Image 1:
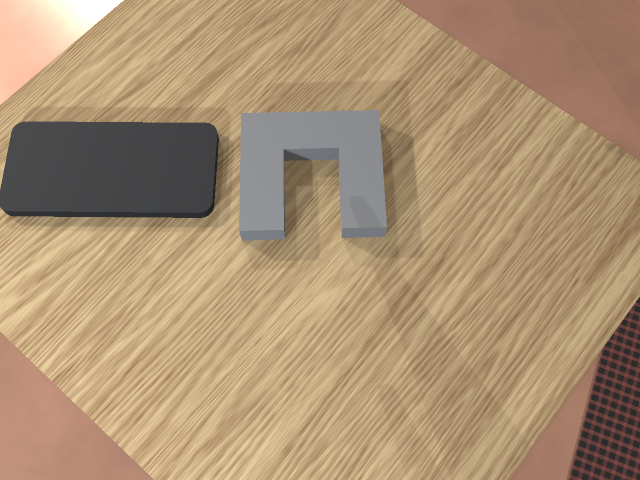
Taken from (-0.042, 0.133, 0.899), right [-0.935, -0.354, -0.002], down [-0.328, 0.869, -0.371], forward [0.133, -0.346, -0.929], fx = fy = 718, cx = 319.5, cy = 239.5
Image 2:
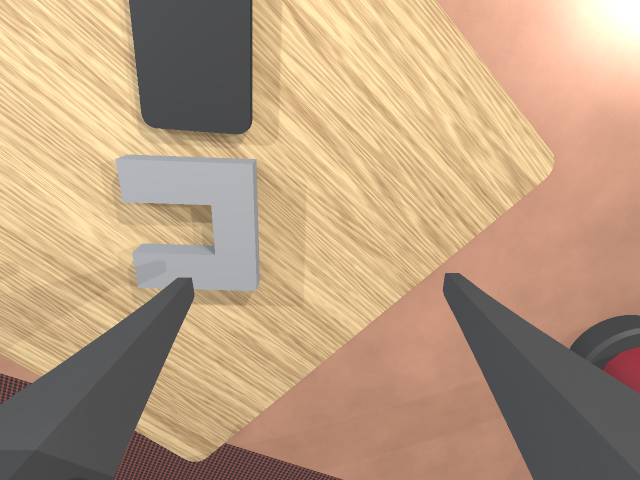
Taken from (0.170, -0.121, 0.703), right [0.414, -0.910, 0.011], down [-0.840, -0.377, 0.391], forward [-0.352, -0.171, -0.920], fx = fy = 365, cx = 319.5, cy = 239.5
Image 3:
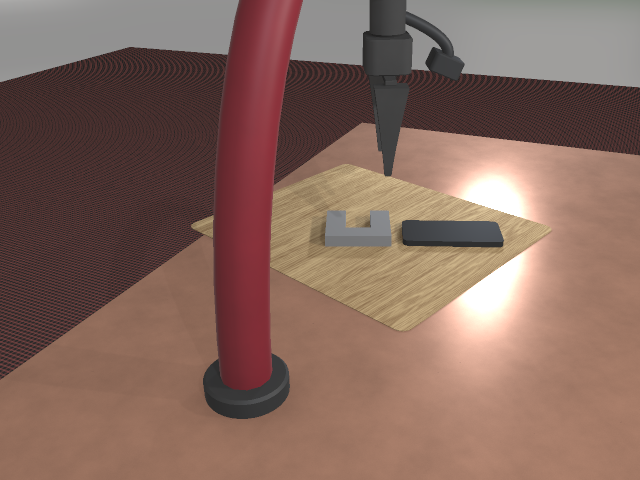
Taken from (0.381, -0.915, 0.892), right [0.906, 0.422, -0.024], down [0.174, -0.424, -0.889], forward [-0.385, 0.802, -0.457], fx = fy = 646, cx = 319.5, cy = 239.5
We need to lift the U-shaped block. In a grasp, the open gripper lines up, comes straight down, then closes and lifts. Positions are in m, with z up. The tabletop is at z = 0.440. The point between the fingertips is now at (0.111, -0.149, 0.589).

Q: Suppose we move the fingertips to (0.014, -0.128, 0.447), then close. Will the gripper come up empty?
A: Yes

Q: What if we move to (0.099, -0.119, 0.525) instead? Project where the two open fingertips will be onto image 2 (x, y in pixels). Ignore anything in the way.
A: (167, 220) and (341, 218)

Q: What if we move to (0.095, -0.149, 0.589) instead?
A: (180, 320) and (421, 315)
